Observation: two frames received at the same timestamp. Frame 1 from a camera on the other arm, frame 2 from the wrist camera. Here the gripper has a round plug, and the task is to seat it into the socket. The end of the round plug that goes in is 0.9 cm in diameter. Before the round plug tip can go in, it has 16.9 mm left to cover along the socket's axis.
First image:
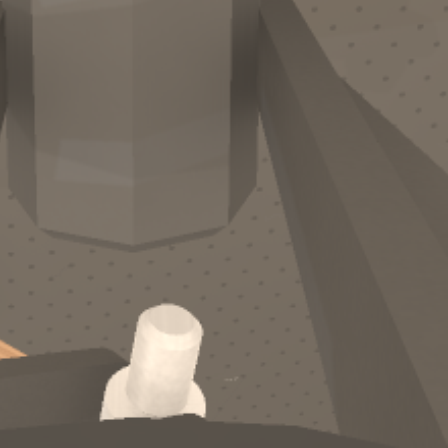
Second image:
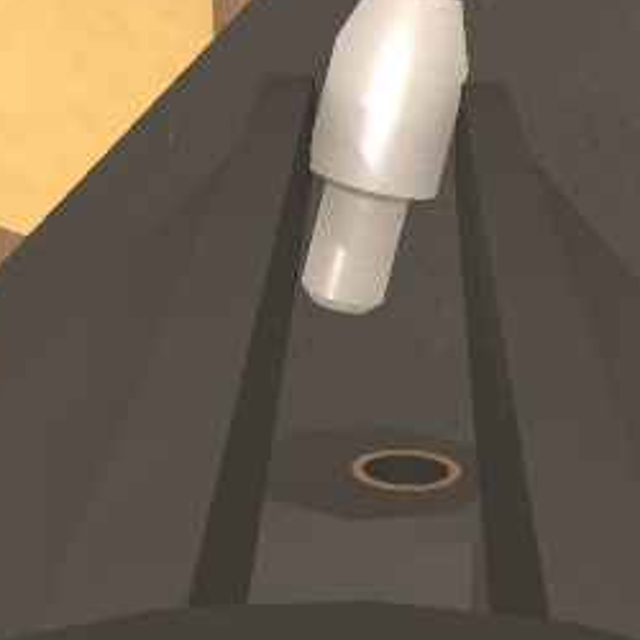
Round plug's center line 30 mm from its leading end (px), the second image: (407, 33)
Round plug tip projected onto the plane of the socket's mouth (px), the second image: (334, 456)

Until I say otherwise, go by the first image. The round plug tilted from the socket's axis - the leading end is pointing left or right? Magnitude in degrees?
Right, 9°

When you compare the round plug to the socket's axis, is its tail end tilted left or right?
Left
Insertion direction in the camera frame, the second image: [-0.03, 1.00, 0.06]
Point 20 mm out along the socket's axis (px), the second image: (412, 283)
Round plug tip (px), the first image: (171, 319)
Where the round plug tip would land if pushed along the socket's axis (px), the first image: (172, 205)

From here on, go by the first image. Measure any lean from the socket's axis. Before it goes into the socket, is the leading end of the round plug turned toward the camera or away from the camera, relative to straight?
toward

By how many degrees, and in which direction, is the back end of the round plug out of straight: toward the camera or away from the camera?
8°, away from the camera
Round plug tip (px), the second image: (339, 302)
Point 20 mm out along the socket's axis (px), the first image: (118, 324)

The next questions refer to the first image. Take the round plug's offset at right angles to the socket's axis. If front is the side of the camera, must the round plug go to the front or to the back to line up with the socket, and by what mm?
To the back, 4.1 mm.

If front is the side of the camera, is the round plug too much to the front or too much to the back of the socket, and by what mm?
Too much to the front, 4.1 mm.
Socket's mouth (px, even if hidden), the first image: (117, 192)
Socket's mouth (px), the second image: (406, 469)
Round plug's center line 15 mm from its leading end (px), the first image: (154, 404)

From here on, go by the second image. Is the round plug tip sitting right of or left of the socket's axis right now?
Left
